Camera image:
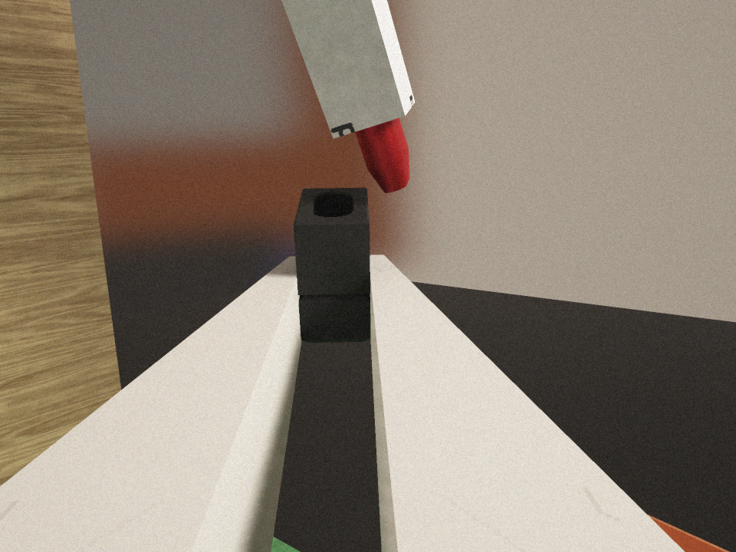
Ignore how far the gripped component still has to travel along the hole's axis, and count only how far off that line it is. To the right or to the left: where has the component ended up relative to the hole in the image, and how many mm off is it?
To the right, 11.7 mm
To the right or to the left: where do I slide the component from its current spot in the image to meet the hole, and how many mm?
To the left, 11.7 mm
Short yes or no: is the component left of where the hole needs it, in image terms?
No
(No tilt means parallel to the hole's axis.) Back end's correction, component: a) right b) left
a
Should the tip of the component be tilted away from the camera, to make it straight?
Yes
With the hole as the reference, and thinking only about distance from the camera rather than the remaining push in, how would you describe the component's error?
Further from the camera than the target
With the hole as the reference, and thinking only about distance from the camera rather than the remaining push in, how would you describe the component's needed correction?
Closer to the camera
